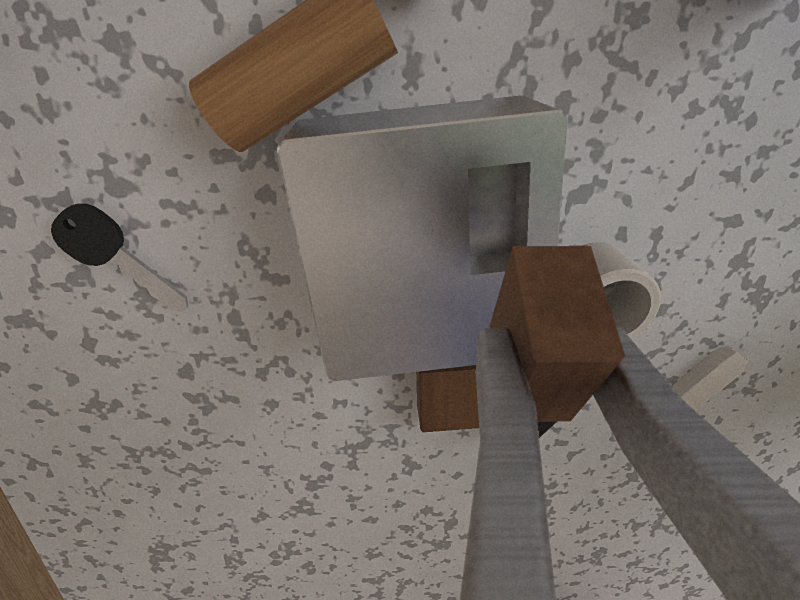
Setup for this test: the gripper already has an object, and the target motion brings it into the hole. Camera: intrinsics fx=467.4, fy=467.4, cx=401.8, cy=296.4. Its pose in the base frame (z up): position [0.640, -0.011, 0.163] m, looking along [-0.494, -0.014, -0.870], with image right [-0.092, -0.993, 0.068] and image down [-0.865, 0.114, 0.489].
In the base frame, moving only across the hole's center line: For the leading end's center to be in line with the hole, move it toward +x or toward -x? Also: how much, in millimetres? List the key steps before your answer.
Move to the right ≈ -1.2 mm, along [-0.09, -1.00, 0.00]
Move toward the bottom of the picture ≈ -5.3 mm, along [-1.00, 0.09, 0.00]
x: -1.2 × -0.09 + -5.3 × -1.0 = 5.4 mm
Answer: 5.4 mm +x
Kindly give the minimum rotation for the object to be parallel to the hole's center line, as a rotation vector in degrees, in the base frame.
[6, 26, 0]
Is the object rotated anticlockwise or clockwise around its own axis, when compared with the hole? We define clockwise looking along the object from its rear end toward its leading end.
Clockwise
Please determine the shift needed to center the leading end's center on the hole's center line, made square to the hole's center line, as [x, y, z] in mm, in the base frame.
[5.4, 0.7, 0.0]
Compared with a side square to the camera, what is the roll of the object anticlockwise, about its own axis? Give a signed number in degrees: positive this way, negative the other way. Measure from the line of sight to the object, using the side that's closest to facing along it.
-19
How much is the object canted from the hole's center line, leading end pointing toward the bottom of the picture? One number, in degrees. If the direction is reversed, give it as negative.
-26
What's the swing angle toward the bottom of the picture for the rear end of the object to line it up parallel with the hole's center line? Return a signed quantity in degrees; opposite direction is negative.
-26
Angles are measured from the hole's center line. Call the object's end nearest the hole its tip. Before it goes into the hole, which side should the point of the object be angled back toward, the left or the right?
It should be angled back toward the left.
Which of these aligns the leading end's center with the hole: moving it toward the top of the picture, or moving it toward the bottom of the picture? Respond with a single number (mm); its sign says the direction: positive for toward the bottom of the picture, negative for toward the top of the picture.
-5.3
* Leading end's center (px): (533, 287)
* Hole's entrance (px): (498, 221)
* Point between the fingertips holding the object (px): (547, 352)
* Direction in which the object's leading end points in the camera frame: [-0.01, -0.82, 0.57]
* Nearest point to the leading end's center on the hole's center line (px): (531, 268)
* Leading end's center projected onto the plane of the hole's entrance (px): (501, 238)
